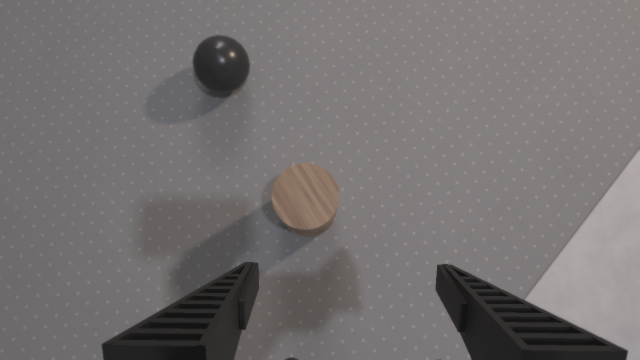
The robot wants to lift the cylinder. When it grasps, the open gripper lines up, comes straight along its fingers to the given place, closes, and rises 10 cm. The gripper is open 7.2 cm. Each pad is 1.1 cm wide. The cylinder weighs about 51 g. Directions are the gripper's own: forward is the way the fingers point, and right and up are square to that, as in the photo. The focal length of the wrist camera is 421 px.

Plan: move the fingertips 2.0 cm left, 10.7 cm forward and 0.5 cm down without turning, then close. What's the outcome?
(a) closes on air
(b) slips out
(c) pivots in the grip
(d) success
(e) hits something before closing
d

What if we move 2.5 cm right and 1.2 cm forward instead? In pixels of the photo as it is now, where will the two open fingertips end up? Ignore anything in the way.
(320, 263) and (485, 265)

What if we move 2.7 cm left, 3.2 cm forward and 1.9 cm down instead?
(215, 281) and (362, 283)

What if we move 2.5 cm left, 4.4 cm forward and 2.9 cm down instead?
(225, 289) and (362, 290)

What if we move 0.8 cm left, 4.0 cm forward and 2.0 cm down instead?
(256, 276) and (398, 277)
